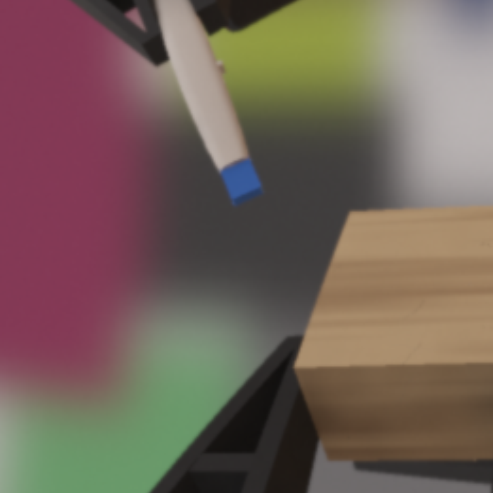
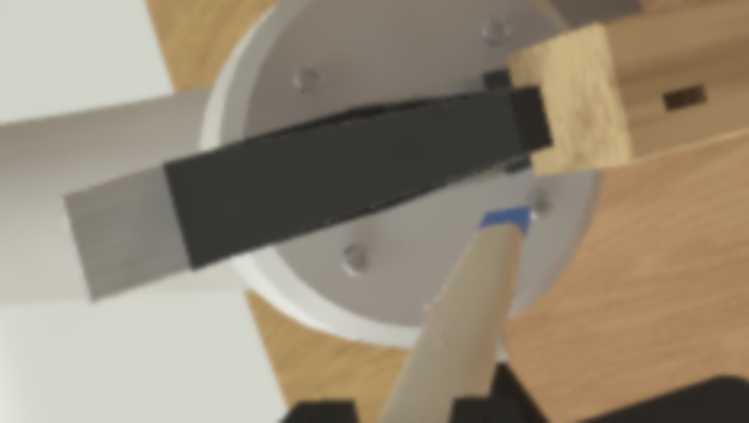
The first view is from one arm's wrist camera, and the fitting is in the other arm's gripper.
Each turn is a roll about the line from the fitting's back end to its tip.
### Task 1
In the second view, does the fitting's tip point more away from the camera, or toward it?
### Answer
Away

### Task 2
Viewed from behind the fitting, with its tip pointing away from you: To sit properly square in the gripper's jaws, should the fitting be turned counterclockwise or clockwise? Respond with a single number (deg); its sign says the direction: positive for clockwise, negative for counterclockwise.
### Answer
9

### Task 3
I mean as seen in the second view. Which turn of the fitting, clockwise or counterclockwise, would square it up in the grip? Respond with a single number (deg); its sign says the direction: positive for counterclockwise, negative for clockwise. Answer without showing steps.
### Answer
-9

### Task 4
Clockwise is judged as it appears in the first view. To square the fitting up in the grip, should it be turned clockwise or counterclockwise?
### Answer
Counterclockwise
